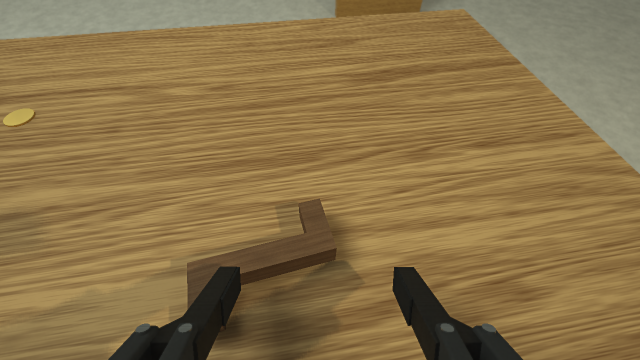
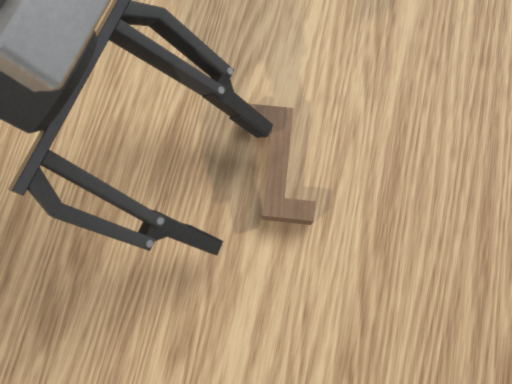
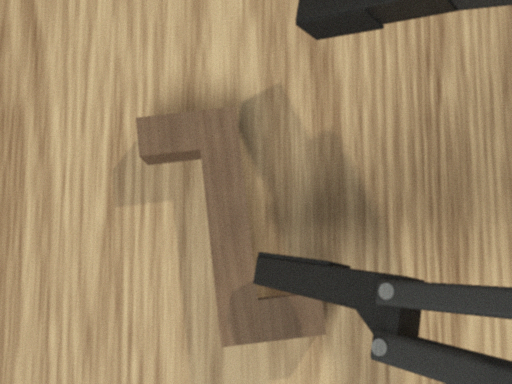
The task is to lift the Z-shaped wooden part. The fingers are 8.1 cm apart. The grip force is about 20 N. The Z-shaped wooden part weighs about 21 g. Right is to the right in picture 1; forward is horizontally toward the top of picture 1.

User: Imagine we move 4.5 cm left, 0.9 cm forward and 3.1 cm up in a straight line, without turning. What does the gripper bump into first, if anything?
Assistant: Nothing
